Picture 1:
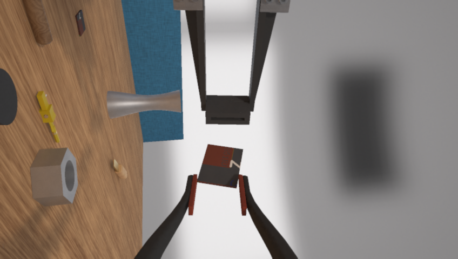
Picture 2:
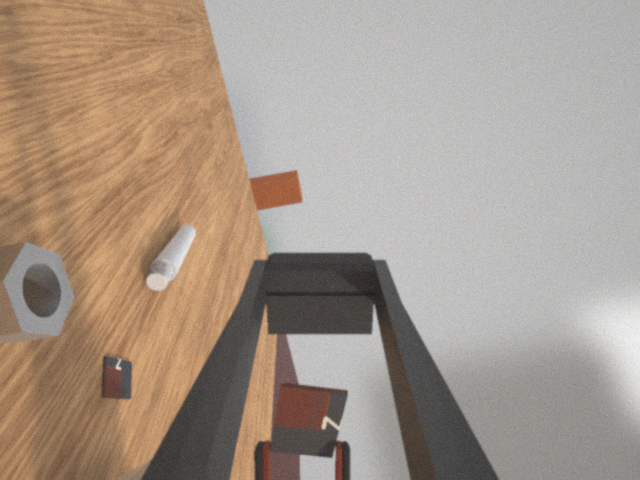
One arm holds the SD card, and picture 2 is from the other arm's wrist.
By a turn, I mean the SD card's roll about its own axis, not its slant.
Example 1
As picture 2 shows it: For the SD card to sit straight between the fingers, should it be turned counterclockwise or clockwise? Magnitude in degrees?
clockwise, 1°
